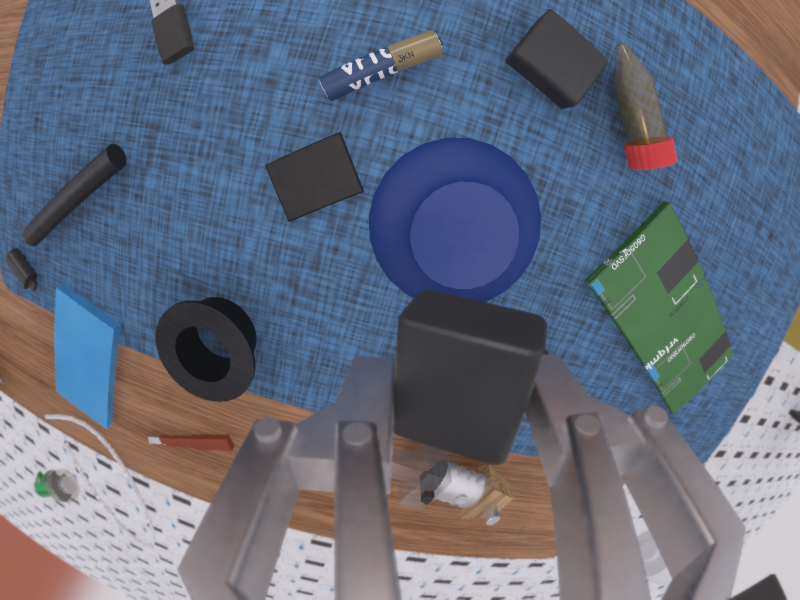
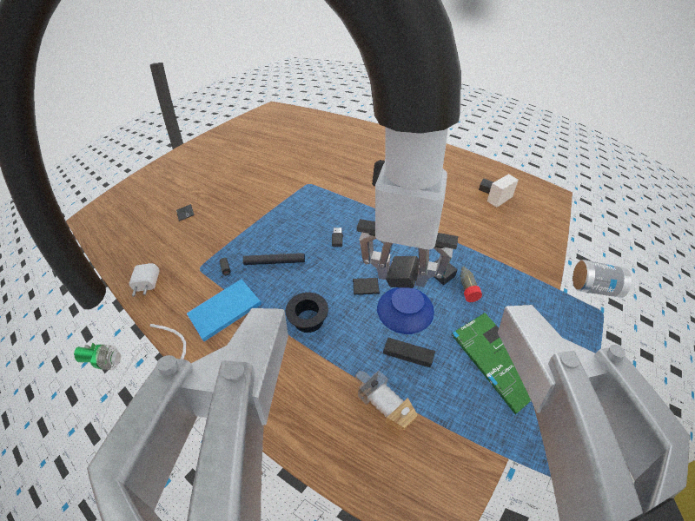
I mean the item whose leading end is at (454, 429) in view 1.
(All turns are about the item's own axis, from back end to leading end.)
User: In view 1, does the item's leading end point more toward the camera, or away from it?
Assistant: away
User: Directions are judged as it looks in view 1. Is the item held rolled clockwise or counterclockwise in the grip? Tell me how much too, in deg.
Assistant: clockwise, 21°
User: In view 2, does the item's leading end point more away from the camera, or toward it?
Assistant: toward
